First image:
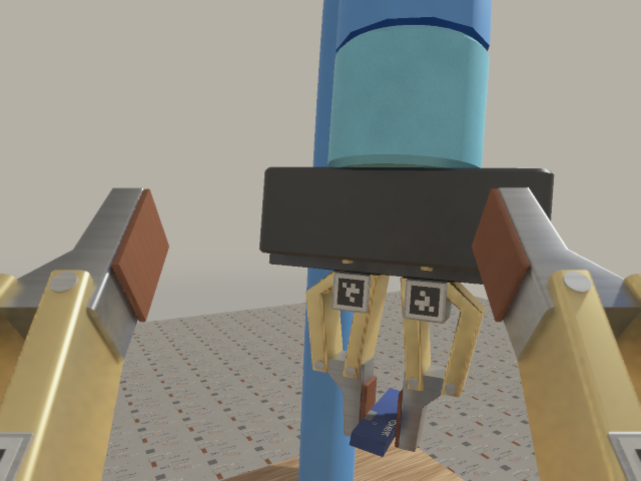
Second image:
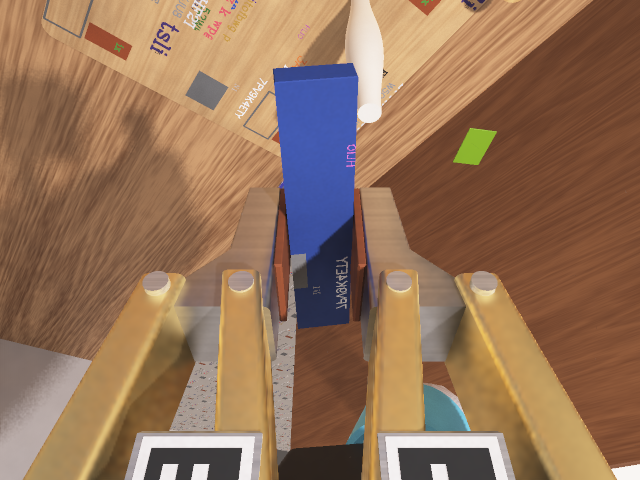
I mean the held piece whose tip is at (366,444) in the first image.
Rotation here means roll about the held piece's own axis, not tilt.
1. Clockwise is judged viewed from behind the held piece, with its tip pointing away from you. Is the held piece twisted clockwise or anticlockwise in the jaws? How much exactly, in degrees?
6 deg anticlockwise
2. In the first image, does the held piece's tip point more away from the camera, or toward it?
Toward
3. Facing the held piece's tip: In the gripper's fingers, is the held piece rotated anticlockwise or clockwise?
Clockwise
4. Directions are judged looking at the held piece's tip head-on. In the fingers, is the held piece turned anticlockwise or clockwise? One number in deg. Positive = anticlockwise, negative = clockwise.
-6
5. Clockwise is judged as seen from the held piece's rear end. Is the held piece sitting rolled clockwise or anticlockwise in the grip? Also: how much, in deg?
6 deg anticlockwise
